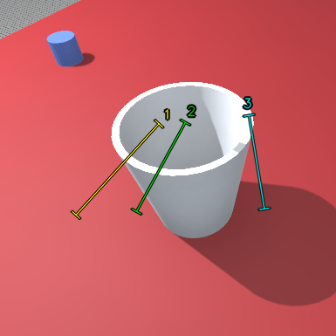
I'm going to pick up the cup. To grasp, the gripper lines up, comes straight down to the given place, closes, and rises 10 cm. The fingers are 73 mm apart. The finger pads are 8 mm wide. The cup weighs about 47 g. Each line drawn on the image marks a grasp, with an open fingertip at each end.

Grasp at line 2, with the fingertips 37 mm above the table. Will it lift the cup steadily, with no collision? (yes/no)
yes
